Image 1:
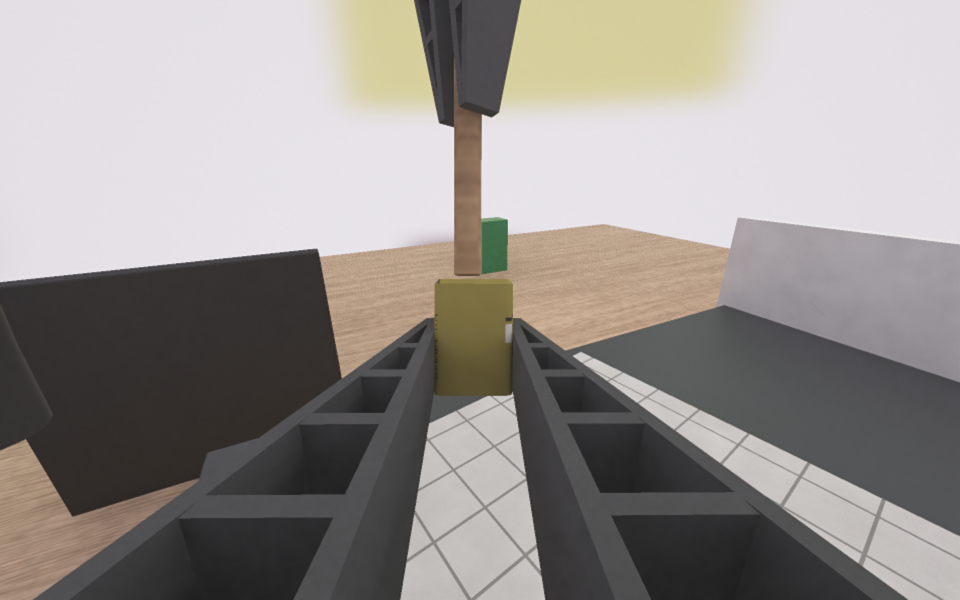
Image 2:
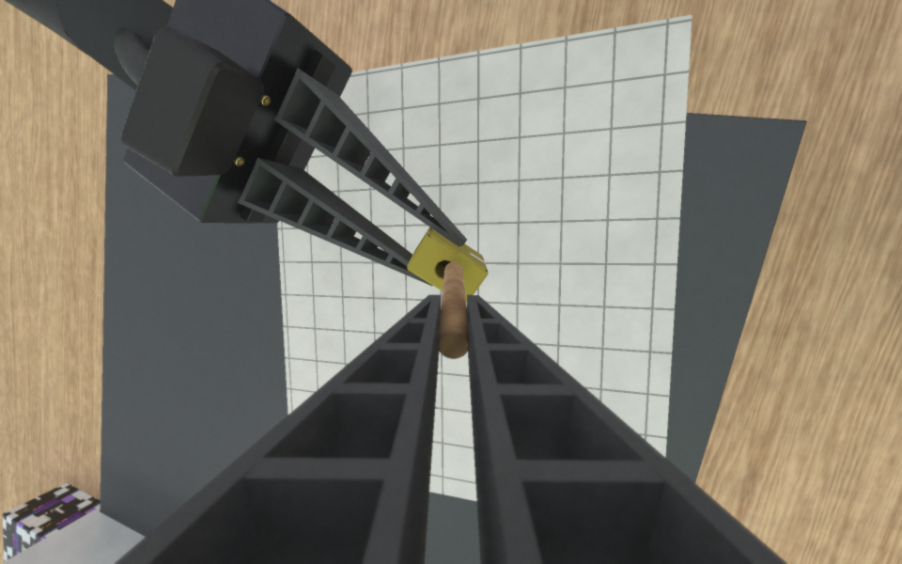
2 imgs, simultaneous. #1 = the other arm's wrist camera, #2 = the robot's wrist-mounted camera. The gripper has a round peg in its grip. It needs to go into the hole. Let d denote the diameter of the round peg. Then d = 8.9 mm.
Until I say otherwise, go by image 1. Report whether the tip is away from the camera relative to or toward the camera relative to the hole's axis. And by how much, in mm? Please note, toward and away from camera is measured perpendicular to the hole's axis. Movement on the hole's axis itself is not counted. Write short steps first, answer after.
Image 1: tip at [467, 275], hole at [475, 280]
Image 2: tip at [453, 270], hole at [444, 269]
Let g be the gap along the axis, d the offset away from image 1's camera, and s the offset to the right in image 1
s ≈ -2.4 mm
In image 1 it looks 1.5 mm out along the axis: 1.0 g - 0.03 d = 1.5
In image 2 it looks 4.3 mm across the axis (right is positive): 0.89 d - 0.46 s = 4.3
Solving: g = 1.6 mm, d = 3.6 mm
Final answer: 3.6 mm away
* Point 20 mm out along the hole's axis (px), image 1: [475, 215]
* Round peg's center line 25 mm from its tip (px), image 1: [467, 197]
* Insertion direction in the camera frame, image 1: [0.00, 1.00, 0.03]
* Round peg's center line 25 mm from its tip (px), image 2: [453, 287]
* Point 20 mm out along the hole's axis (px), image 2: [443, 282]
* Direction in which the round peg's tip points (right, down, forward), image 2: [0.01, -0.31, 0.95]
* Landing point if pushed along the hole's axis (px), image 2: [453, 269]
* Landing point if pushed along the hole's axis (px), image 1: [467, 280]

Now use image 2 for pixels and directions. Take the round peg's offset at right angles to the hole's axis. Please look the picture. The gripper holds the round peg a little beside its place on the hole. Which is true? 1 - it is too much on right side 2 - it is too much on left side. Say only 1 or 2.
1

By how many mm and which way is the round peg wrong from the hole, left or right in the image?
4.3 mm right

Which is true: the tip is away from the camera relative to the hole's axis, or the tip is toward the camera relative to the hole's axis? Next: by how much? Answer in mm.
0.3 mm toward
